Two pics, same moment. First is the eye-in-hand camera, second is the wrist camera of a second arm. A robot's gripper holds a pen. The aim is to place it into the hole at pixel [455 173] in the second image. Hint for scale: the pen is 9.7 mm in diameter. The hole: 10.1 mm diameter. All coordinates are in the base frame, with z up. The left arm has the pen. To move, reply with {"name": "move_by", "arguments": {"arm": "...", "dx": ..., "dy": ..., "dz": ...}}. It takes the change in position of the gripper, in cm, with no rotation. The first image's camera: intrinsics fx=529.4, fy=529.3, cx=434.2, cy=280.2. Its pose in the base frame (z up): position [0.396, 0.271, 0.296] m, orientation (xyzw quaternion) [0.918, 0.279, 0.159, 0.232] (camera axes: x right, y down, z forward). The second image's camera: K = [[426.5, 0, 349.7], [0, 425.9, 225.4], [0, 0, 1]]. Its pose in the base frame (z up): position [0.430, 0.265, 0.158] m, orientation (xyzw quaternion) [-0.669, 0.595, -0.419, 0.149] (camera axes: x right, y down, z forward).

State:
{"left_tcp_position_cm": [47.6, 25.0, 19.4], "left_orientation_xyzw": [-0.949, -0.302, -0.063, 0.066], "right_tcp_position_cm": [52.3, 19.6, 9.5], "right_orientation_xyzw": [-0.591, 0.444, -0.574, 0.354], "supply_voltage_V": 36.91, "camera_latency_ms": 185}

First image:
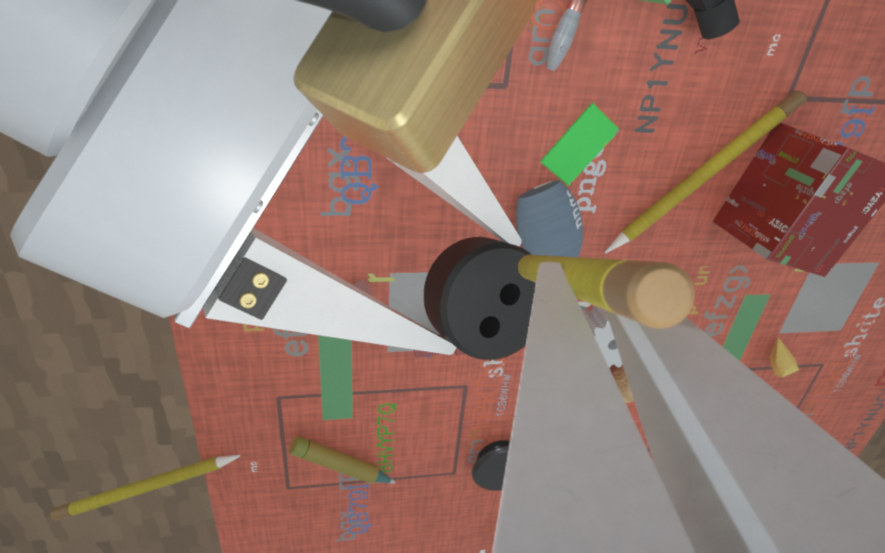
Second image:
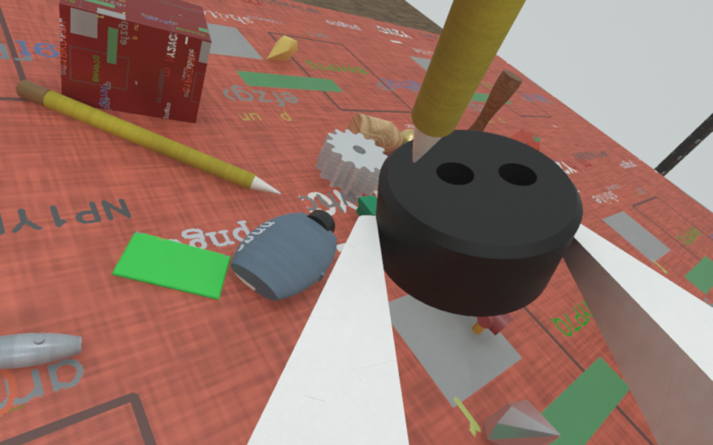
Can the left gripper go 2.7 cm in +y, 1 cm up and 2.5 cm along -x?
{"name": "move_by", "arguments": {"arm": "left", "dx": -2.5, "dy": 2.7, "dz": 1.0}}
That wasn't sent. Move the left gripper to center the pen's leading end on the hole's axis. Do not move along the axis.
{"name": "move_by", "arguments": {"arm": "left", "dx": 0.6, "dy": -1.2, "dz": 0.5}}
